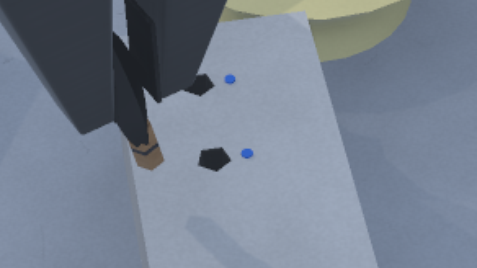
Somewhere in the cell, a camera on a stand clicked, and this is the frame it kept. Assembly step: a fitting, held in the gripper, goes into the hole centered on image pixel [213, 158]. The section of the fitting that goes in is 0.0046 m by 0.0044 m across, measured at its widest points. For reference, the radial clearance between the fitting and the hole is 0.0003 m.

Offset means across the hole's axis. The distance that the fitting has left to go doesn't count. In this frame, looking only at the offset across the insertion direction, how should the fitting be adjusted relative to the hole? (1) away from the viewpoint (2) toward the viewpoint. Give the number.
1
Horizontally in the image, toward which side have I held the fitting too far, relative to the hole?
The left.
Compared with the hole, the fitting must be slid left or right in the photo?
Right
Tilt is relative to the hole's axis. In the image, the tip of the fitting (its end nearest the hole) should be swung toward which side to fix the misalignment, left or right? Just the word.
left
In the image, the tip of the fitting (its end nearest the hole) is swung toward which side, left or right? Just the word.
right
